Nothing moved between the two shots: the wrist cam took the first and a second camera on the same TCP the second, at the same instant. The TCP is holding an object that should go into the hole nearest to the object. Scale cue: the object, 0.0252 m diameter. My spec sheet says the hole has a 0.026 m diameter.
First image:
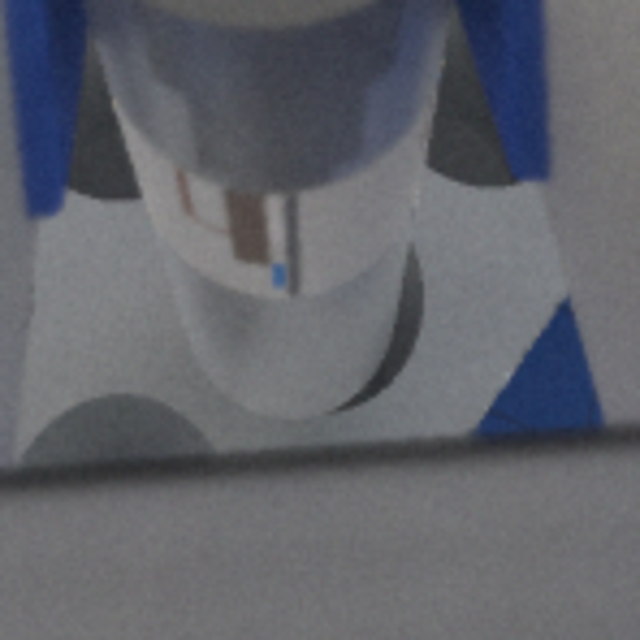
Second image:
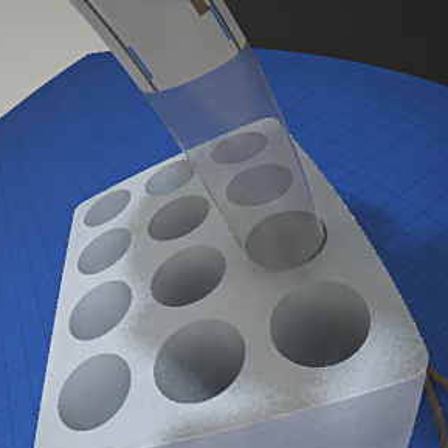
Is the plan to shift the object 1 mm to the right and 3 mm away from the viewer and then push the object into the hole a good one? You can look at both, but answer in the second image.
Not yet. Swing the object's rear end 2° away from the viewer, pivoting on its tip. Then make that move, and push it straight in.
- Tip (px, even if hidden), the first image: (288, 294)
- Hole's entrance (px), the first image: (314, 286)
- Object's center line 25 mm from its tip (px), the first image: (284, 236)
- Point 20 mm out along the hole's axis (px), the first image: (323, 239)
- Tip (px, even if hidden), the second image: (282, 240)
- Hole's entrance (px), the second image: (285, 237)
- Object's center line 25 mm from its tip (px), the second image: (252, 172)
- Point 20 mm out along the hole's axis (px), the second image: (265, 183)
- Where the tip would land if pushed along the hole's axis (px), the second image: (283, 246)
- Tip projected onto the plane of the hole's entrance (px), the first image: (287, 299)
